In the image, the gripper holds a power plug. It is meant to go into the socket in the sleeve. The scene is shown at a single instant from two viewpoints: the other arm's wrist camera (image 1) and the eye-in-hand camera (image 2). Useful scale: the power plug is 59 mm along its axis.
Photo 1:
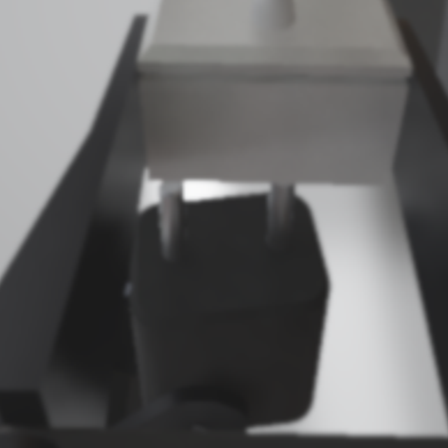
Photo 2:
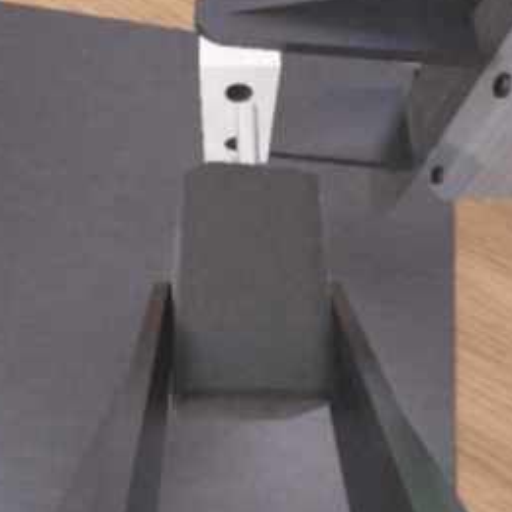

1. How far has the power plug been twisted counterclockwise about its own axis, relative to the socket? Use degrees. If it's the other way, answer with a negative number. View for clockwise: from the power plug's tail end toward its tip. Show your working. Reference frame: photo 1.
Across its tip, its midline runs from [158, 185] to [295, 173]
Matched to the socket, that would run from [158, 177] to [296, 180]
So it's rolled about 8° clockwise
=> -8
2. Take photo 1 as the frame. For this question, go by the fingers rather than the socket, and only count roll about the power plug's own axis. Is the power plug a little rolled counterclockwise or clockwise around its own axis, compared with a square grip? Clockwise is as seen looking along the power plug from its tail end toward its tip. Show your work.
Across its tip, its midline runs from [158, 185] to [295, 173]
Square in the fingers, that would run from [158, 177] to [296, 180]
So it's rolled about 8° clockwise
=> clockwise
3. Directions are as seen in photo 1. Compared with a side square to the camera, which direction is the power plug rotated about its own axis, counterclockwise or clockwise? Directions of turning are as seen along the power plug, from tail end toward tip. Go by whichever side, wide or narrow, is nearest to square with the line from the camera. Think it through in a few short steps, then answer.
Across its tip, its midline runs from [158, 185] to [295, 173]
Square to the camera, that would run from [158, 179] to [296, 179]
So it's rolled about 6° clockwise
=> clockwise
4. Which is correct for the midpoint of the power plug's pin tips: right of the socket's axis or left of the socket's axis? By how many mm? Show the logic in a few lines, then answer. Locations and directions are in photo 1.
Tip at [227, 179], socket at [266, 142]
Gap along the axis ≈ 8.8 mm
Pushed straight in, it lands at [228, 141]
Its miss has a component of 38.4 px left
Scale that way ≈ 6.24 px/mm
Offset = 38.4 / 6.24 = 6.2 mm
=> left, 6.2 mm
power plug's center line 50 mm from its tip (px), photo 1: [227, 344]
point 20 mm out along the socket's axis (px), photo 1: [262, 224]
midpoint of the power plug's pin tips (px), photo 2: [239, 135]
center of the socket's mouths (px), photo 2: [237, 120]
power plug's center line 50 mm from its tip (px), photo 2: [243, 362]
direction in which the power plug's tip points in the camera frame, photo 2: [-0.01, -0.92, 0.40]
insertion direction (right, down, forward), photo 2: [-0.01, -0.92, 0.40]
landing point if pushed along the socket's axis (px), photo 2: [238, 103]
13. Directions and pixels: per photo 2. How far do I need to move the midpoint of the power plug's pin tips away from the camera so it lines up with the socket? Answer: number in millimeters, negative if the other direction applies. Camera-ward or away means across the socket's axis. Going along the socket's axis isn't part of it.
6.2
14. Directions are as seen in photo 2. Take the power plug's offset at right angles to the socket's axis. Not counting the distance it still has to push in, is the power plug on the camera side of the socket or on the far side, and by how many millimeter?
On the camera side, 6.2 mm.
